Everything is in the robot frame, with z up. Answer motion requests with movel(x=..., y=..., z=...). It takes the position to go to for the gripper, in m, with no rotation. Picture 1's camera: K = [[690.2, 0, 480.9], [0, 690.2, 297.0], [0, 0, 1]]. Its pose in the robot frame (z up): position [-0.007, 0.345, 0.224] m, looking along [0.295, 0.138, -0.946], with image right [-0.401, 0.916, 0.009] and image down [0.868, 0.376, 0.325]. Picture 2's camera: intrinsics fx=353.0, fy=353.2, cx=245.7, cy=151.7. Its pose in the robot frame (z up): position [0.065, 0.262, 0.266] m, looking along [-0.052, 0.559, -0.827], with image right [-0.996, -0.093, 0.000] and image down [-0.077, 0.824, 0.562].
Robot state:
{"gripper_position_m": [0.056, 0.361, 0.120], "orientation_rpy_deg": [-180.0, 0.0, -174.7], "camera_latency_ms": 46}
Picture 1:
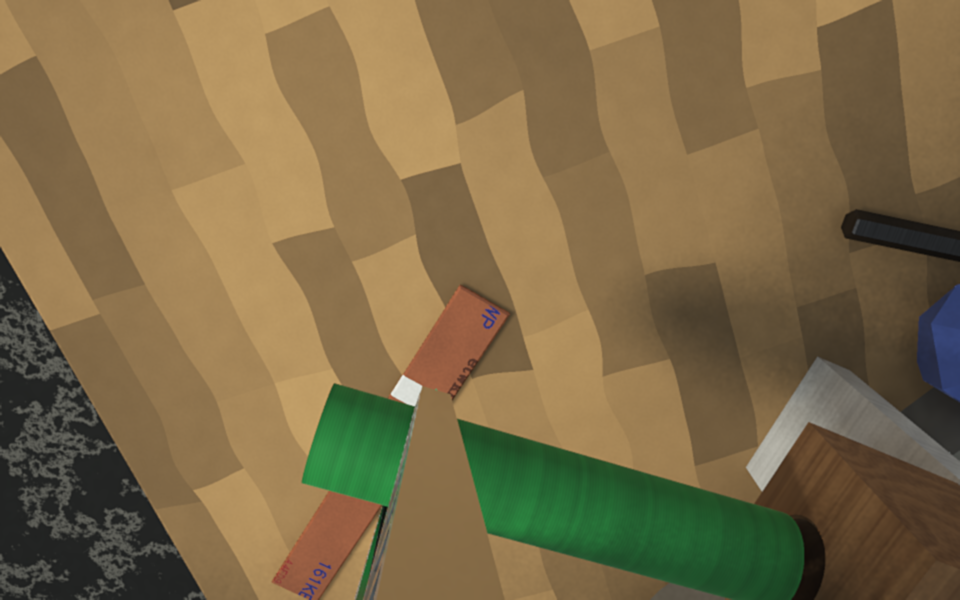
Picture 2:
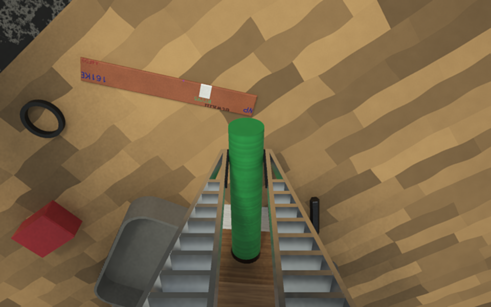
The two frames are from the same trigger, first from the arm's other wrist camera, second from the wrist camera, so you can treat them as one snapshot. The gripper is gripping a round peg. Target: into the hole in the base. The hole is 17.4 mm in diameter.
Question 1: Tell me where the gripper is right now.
[0.056, 0.361, 0.120]
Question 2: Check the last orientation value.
[-180.0, 0.0, -174.7]
